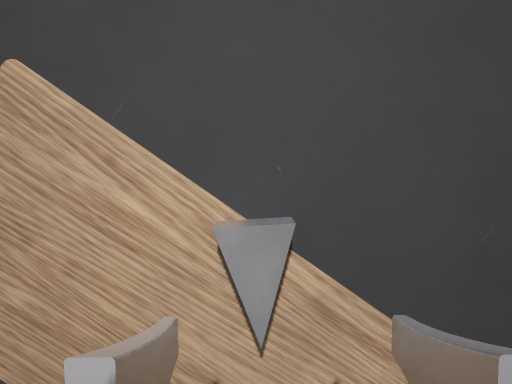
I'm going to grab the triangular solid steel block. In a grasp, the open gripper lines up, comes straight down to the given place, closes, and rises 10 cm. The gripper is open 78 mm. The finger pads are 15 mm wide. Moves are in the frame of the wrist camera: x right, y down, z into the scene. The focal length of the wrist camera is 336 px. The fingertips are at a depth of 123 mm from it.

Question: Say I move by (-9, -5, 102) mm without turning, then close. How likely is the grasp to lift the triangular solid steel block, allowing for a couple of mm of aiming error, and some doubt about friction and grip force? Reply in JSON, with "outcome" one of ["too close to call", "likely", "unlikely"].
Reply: {"outcome": "likely"}

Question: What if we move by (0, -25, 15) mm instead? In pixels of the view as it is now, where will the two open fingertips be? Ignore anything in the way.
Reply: (186, 260) and (377, 259)

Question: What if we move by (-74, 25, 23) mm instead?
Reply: (19, 370) and (198, 368)
